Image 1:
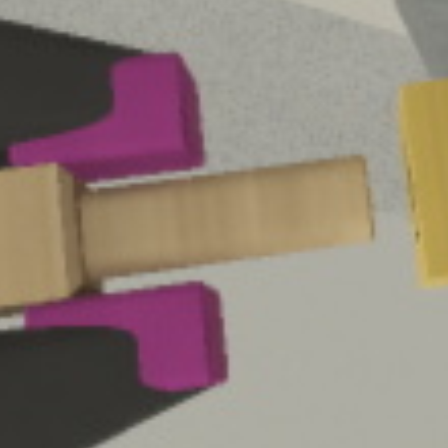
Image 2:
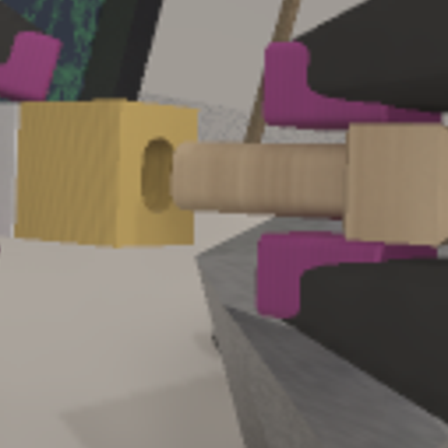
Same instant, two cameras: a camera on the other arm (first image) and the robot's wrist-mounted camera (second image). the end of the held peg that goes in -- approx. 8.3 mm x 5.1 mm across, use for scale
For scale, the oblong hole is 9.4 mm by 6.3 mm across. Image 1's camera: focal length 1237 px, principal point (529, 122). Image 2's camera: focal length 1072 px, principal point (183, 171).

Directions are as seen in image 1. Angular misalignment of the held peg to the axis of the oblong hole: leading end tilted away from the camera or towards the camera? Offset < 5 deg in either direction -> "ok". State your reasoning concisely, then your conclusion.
If it were straight, the held peg would be seen about 89° from end-on
It's seen about 89° from end-on
Its rear end leans 89 - 89 = 0°
Answer: ok
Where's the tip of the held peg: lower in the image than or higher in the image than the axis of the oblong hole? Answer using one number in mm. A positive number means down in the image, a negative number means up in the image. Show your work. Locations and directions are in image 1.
Leading end at (370, 197), oblong hole at (411, 191)
Gap along the axis ≈ 3.9 mm
Pushed straight in, it lands at (411, 191)
Its miss has a component of 0.0 px up in the image
Scale that way ≈ 10.67 px/mm
Offset = 0.0 / 10.67 = 0.0 mm
Answer: 0.0
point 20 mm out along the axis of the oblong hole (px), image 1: (193, 221)
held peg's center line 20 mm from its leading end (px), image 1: (149, 227)
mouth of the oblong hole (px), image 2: (158, 175)
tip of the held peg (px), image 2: (183, 176)
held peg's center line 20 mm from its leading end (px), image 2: (324, 181)
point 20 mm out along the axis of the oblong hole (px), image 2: (295, 180)
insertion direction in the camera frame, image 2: [-0.77, -0.02, 0.64]
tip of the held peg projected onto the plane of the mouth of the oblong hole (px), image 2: (158, 175)
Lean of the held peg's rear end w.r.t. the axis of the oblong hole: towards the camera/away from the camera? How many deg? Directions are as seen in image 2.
0 deg
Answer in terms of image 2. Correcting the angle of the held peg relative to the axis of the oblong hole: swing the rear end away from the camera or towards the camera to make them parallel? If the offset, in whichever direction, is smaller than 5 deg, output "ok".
ok
